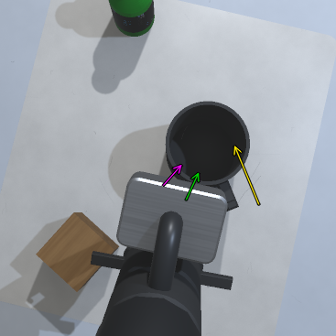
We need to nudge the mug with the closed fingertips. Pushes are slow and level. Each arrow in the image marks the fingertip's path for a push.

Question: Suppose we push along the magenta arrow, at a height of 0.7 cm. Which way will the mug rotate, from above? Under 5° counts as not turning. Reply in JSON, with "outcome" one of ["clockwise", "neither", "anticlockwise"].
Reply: {"outcome": "clockwise"}
